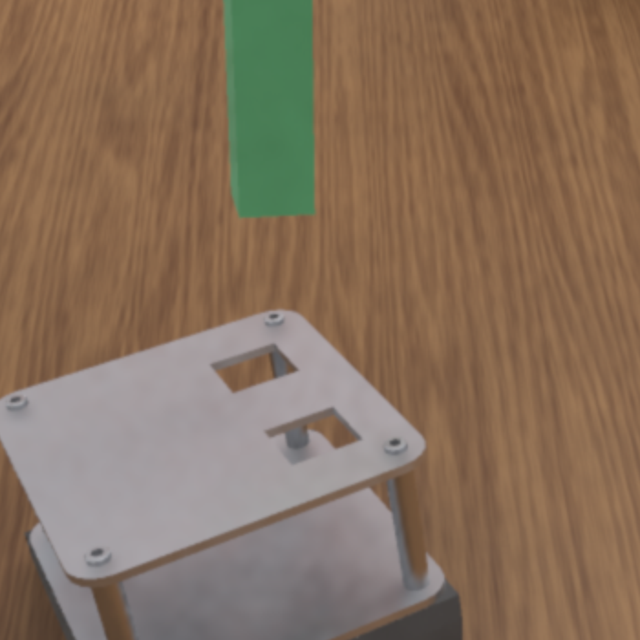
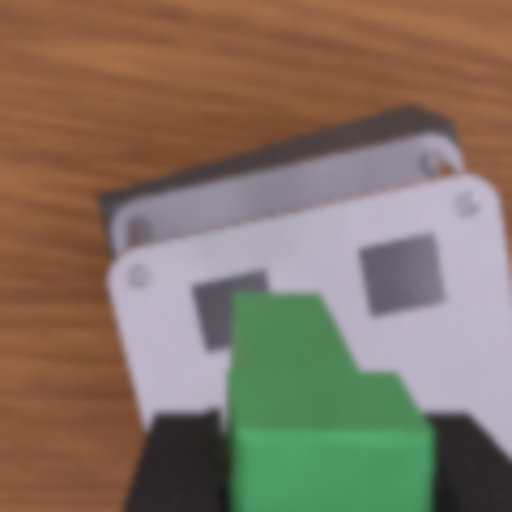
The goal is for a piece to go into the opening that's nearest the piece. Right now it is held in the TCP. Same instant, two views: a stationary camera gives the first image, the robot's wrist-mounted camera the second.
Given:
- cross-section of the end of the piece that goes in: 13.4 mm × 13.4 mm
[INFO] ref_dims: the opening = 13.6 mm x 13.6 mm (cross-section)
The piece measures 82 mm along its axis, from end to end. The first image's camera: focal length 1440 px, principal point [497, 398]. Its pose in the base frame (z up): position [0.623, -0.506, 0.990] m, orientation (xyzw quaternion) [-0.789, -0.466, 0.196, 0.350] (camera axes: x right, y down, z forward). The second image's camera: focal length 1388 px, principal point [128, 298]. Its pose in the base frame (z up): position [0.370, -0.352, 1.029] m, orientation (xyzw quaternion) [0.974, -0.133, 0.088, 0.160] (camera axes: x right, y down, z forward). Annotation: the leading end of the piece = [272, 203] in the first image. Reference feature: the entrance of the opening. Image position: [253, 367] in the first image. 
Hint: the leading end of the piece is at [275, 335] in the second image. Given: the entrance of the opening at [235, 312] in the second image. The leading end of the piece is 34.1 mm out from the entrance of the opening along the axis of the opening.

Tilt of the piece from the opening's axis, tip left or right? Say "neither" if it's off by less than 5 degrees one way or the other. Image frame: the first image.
Left
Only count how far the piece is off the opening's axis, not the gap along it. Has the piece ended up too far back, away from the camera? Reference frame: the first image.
No
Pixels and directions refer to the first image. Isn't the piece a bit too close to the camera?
Yes
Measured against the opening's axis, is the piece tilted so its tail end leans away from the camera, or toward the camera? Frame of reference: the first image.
Away
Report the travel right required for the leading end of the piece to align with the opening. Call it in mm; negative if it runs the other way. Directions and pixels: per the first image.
-9
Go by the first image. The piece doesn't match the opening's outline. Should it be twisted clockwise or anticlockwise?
anticlockwise
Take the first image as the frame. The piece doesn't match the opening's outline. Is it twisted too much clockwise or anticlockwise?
clockwise
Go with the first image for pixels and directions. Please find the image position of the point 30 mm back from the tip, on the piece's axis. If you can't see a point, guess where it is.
[268, 37]
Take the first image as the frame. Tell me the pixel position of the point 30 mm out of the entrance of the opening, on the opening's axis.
[224, 226]
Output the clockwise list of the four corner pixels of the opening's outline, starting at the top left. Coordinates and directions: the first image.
[209, 364], [273, 343], [299, 370], [232, 393]
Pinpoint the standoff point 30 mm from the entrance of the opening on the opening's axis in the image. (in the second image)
[248, 379]
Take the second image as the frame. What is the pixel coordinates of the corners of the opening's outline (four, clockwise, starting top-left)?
[190, 285], [265, 268], [280, 338], [206, 354]
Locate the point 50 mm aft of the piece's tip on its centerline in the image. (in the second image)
[303, 430]
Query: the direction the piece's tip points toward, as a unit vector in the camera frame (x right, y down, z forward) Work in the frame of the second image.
[0.04, -0.20, 0.98]
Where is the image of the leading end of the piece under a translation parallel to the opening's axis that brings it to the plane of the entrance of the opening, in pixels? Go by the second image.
[256, 263]
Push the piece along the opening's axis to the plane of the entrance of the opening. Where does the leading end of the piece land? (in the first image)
[303, 365]
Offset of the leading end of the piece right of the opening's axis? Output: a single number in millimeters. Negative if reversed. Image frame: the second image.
6
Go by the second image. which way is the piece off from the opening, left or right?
right
